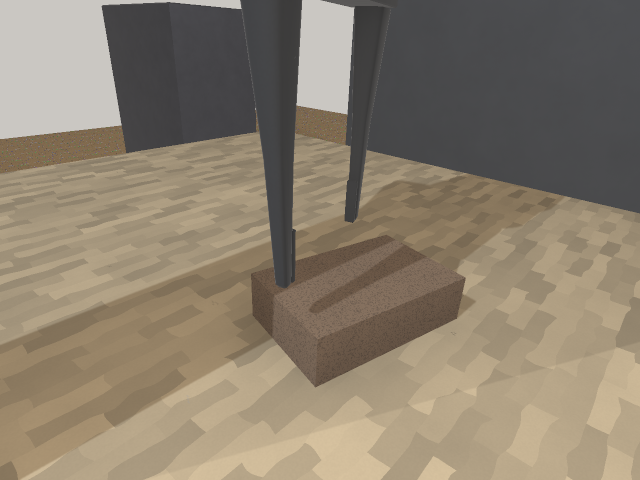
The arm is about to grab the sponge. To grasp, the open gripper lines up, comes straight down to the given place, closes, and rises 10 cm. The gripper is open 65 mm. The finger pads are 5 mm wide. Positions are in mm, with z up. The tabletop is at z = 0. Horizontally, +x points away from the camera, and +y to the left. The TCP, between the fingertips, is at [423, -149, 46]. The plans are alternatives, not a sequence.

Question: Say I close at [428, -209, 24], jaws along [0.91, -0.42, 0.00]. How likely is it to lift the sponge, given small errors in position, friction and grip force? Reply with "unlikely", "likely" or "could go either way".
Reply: unlikely

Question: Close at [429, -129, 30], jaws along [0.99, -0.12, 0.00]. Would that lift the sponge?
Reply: No.

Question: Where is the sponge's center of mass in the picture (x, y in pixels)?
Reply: [357, 296]
